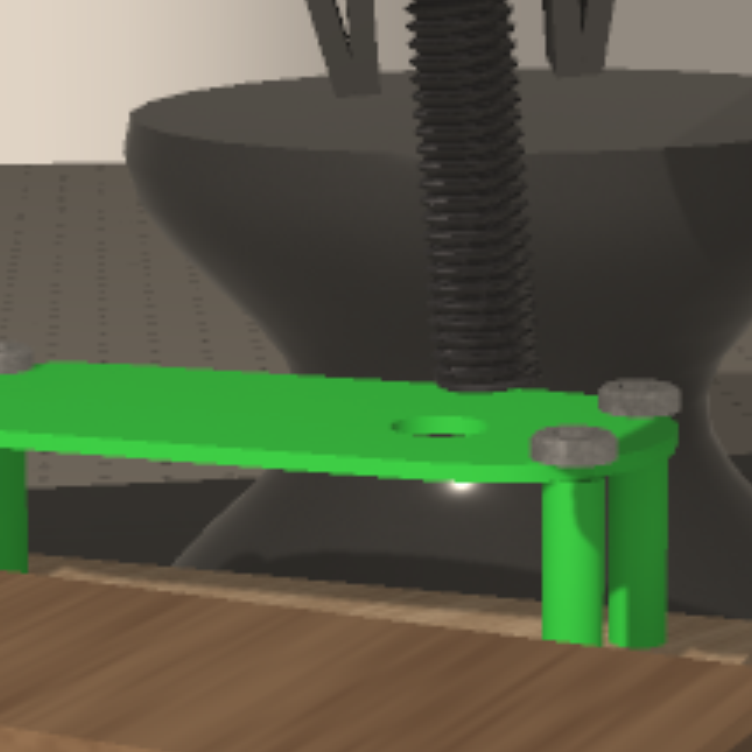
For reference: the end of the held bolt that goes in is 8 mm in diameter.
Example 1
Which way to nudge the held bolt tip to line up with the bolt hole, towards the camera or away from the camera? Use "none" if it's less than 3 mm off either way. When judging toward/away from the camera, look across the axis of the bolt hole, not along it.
Away
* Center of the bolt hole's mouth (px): (440,426)
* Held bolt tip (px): (487,381)
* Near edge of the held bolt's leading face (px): (488,393)
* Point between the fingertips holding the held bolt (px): (465,76)
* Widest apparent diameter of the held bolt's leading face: 106 px
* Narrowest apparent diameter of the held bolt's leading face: 24 px
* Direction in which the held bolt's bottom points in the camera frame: [0.11, 0.97, 0.20]
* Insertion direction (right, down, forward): [0.03, 0.98, 0.17]
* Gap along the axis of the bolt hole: 11.7 mm
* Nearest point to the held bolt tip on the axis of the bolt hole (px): (439,291)
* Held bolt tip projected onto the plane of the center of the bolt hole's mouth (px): (487,536)
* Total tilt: 5 deg
